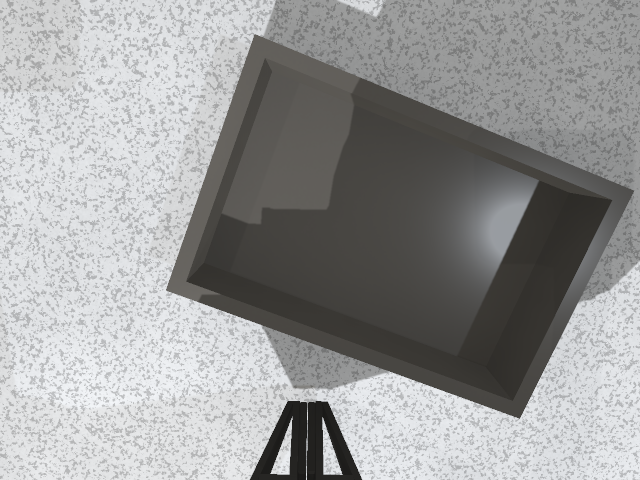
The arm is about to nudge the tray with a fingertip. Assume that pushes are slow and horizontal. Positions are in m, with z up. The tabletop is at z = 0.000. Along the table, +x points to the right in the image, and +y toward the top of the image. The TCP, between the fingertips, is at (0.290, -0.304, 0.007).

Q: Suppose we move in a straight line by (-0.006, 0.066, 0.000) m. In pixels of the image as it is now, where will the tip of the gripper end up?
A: (283, 186)

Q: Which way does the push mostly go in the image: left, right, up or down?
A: up

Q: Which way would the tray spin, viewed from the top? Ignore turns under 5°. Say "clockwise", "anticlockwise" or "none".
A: clockwise
